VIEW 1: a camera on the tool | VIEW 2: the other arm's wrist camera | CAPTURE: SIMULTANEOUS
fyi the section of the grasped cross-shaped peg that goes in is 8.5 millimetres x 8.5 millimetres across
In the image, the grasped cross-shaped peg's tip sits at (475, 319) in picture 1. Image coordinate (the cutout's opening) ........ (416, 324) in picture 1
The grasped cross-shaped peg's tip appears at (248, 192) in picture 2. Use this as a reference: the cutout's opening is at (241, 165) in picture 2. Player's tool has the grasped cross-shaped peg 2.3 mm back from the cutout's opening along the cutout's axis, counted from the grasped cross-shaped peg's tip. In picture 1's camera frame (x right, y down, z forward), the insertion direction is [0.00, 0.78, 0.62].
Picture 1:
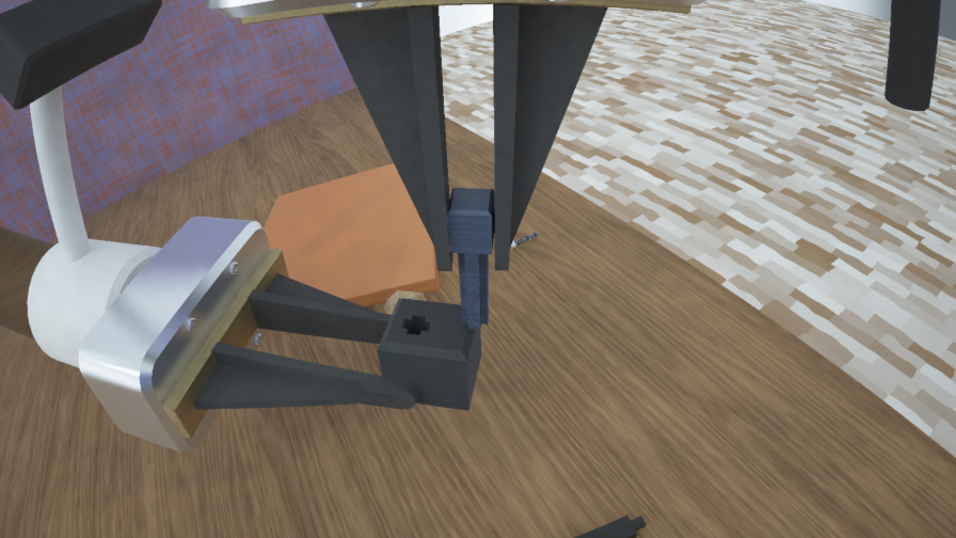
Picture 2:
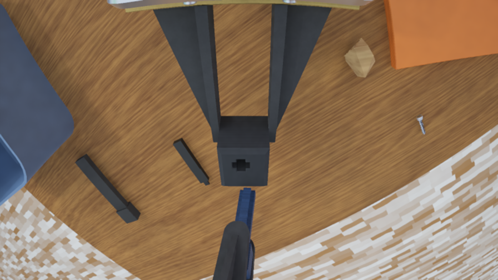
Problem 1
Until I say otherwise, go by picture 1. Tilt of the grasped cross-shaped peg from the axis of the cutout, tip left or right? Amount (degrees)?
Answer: 1.4° right
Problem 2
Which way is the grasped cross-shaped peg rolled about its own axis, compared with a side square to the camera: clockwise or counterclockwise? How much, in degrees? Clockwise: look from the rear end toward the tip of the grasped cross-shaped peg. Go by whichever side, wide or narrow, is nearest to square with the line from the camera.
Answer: 7.0° clockwise
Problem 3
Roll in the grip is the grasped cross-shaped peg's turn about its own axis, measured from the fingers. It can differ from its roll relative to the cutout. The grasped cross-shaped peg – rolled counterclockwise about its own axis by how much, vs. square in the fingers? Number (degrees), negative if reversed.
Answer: -4.9
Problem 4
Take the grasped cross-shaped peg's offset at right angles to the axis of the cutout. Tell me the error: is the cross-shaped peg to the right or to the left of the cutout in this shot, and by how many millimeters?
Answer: To the right, 19.7 millimeters
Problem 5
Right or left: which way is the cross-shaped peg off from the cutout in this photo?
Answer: It's off to the right.
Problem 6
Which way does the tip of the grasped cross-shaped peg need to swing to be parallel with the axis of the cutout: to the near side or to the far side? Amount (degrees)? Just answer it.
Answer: 5.8° to the near side
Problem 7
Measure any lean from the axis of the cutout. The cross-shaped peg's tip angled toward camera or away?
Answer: away
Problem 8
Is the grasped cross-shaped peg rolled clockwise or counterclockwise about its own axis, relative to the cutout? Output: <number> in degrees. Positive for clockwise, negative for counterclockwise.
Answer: -4.4
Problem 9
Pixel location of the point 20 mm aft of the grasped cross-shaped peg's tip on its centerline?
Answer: (474, 275)
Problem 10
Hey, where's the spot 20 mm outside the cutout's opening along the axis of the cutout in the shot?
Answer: (411, 277)
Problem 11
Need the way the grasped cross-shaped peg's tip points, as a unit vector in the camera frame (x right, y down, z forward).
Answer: [0.01, 0.71, 0.70]
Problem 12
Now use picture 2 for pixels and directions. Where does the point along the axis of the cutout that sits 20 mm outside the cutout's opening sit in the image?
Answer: (240, 197)
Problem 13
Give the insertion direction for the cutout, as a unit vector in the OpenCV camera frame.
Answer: [0.00, -0.69, 0.73]
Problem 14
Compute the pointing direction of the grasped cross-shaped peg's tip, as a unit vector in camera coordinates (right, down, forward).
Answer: [0.10, -0.69, 0.72]
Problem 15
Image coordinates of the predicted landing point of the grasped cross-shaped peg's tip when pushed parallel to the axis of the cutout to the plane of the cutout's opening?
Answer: (248, 189)
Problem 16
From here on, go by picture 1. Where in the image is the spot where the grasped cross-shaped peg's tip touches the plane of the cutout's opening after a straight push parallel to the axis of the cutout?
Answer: (475, 324)
